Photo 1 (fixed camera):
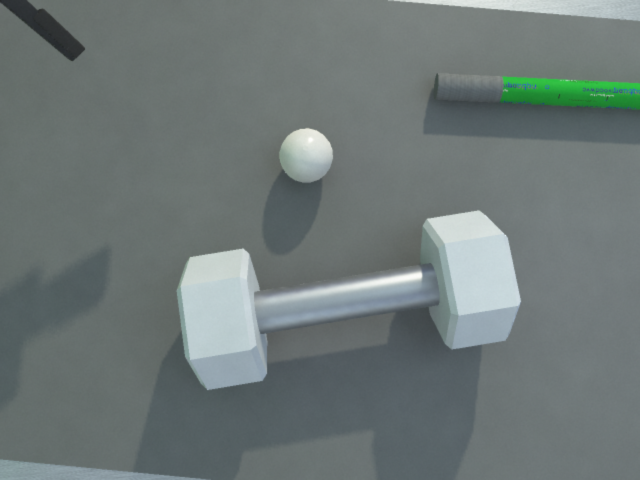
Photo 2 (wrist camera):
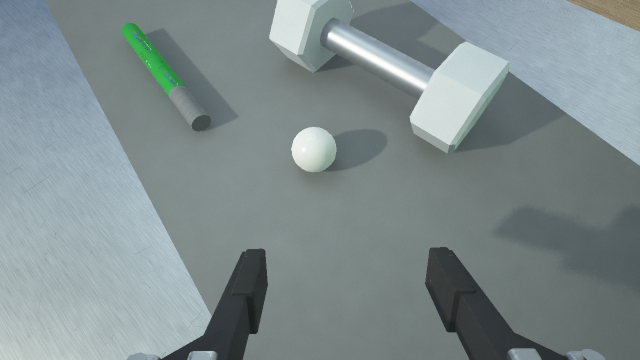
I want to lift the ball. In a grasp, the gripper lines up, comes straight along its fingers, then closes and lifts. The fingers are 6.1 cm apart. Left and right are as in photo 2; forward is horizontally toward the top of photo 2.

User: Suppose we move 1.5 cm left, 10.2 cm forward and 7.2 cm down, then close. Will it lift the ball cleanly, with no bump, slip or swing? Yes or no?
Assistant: Yes

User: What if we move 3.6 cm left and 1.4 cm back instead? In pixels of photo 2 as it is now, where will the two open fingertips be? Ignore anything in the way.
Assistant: [163, 305] and [332, 304]

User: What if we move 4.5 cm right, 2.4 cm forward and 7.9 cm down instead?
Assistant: [359, 260] and [457, 259]

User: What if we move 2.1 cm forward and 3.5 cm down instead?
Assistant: [280, 243] and [401, 242]

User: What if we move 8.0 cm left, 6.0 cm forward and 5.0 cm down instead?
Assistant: [152, 188] and [254, 187]

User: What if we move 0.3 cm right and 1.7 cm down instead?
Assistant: [278, 277] and [422, 276]
